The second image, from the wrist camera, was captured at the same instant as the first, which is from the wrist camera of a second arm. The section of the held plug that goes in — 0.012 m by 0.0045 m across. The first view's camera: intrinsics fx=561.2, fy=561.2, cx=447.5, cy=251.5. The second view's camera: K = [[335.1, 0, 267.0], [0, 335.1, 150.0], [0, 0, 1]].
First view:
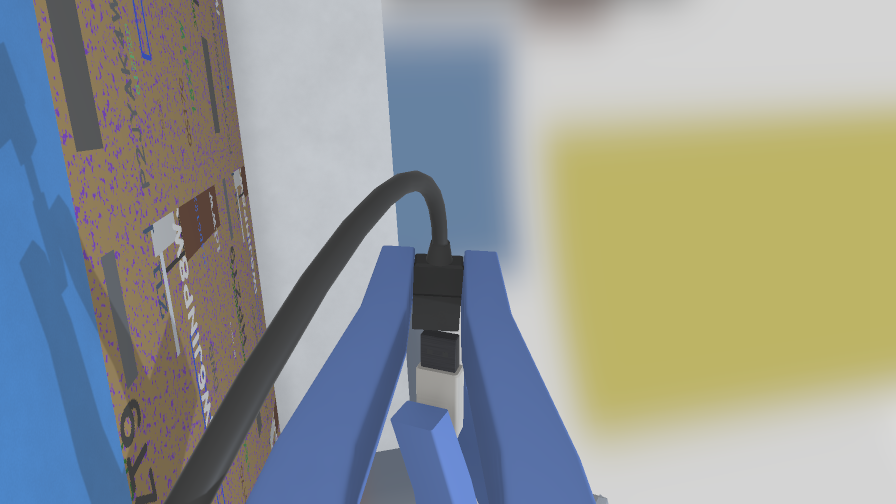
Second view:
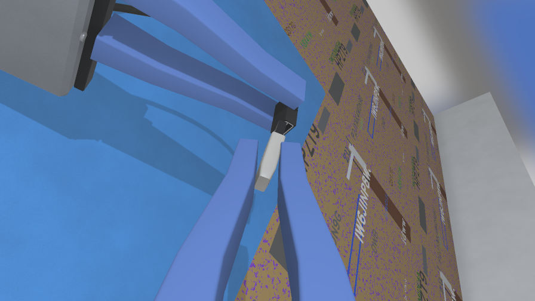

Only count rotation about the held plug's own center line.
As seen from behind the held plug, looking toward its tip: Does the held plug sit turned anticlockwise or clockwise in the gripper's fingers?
Clockwise

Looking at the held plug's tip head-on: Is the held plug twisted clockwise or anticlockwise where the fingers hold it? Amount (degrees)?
14° anticlockwise

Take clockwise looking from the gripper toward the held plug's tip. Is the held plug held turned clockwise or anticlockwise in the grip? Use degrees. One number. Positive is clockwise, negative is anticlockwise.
14

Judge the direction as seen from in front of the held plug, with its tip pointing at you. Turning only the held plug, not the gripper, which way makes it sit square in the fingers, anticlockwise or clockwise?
Clockwise
